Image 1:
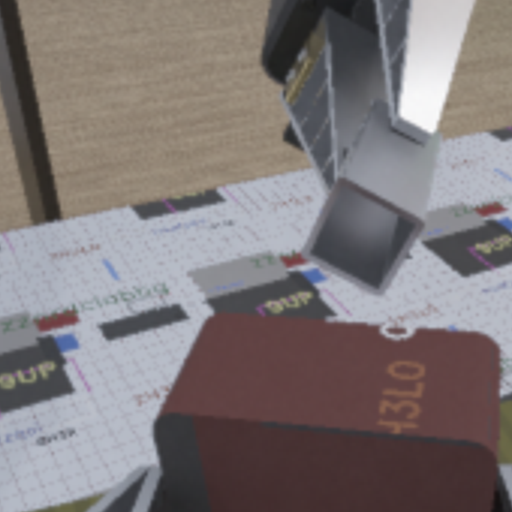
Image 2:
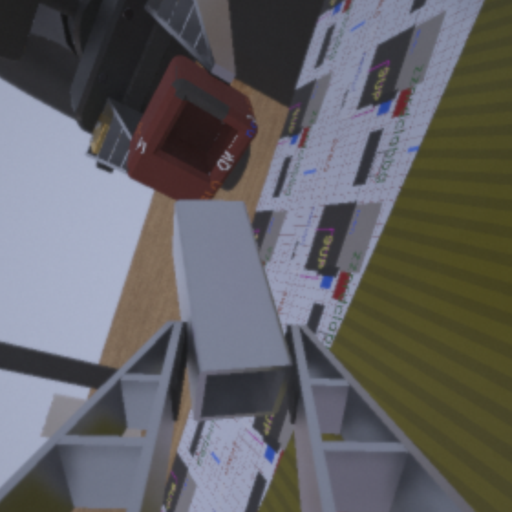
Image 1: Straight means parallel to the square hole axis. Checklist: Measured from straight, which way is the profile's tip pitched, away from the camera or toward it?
The tip is pitched 5° toward the camera.
